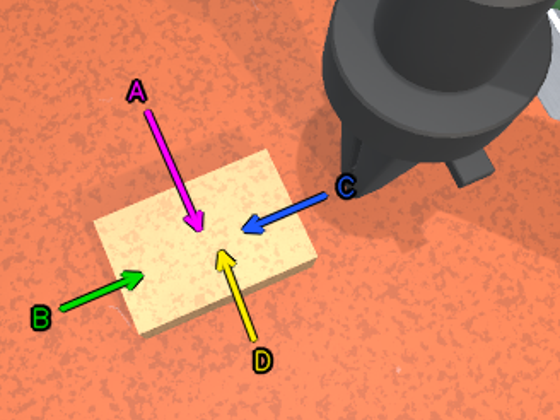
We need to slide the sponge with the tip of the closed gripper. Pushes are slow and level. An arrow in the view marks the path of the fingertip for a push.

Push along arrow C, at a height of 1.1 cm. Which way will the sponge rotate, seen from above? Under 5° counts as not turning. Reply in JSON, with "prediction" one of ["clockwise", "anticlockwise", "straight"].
{"prediction": "straight"}
